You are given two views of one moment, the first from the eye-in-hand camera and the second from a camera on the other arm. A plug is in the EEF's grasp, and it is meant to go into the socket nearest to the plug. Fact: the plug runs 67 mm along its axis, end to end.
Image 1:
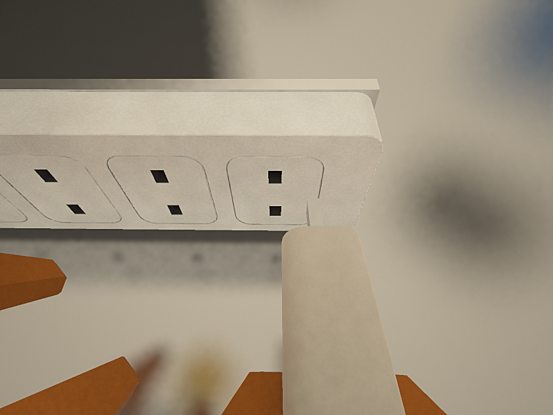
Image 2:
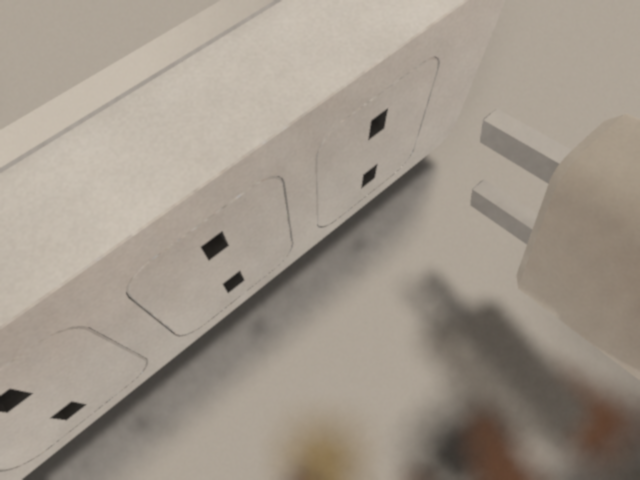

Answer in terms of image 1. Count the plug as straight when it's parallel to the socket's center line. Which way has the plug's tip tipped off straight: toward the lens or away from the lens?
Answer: Away from the lens, by 13°.
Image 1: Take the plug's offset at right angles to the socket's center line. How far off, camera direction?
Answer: 6.2 mm too close to the camera.
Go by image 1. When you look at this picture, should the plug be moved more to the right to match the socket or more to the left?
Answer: left
